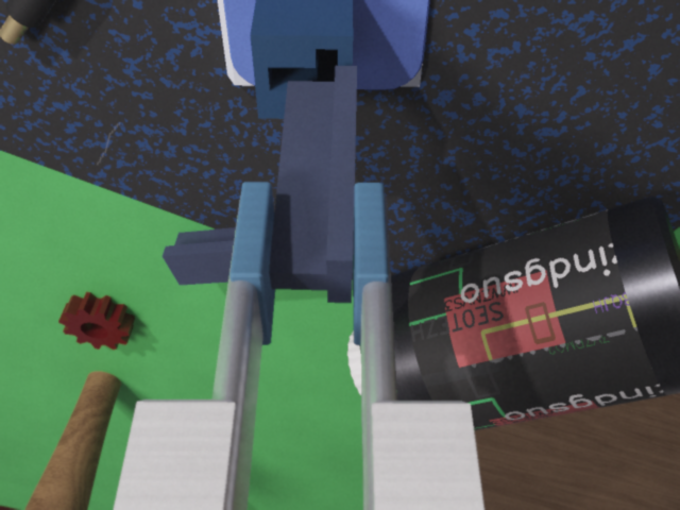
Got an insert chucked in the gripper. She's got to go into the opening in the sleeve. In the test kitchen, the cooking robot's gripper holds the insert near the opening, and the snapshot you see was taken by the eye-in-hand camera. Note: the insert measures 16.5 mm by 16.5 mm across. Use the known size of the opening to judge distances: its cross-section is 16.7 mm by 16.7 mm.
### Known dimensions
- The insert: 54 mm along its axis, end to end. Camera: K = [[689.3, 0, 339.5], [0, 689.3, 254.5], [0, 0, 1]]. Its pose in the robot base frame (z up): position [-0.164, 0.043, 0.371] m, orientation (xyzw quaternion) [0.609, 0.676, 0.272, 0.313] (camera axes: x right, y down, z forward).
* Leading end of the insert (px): [322, 91]
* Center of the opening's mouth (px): [303, 79]
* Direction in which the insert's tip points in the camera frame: [0.03, -0.84, 0.55]
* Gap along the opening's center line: 1.2 mm
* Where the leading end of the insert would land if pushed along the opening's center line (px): [322, 88]
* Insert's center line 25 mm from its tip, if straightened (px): [320, 159]
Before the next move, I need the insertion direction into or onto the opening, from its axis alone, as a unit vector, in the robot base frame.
[0.00, -0.09, -1.00]
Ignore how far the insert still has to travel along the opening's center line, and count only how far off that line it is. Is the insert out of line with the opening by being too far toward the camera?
No
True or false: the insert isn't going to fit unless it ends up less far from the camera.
True
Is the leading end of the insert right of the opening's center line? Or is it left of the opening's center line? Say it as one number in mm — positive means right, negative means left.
4.8
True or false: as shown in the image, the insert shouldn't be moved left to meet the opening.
False
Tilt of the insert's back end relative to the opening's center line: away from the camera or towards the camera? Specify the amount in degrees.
8° away
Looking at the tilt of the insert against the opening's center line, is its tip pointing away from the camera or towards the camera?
Towards
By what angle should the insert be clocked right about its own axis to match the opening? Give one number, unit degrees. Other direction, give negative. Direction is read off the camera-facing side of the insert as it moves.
0
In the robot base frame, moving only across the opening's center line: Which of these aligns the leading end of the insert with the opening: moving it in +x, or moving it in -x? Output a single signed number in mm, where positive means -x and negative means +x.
2.3
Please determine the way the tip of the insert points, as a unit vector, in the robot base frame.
[-0.13, -0.07, -0.99]
